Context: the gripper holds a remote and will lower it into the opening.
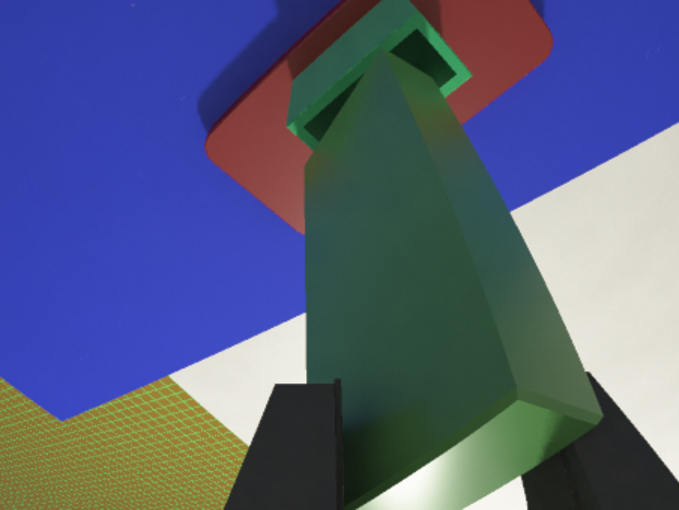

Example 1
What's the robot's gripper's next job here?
Swing the remote's back end 2° nearer to the camera, pivoting on its tip. Twist it 16° clockwise, as seen from its back end. Shift the remote 0.0053 m to the right and 0.0056 m nearer to the camera. Then slide it straight in.
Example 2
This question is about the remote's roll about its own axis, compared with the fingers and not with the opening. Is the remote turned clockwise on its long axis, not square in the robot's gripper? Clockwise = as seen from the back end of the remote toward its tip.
Yes
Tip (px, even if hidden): (366, 121)
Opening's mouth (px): (379, 99)
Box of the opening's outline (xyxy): [302, 28, 457, 165]
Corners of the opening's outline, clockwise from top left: (302, 127), (417, 28), (457, 74), (344, 165)
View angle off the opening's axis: 22°
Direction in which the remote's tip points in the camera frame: [0.00, -0.63, 0.77]
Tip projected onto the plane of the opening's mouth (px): (365, 120)
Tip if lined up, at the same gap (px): (379, 100)
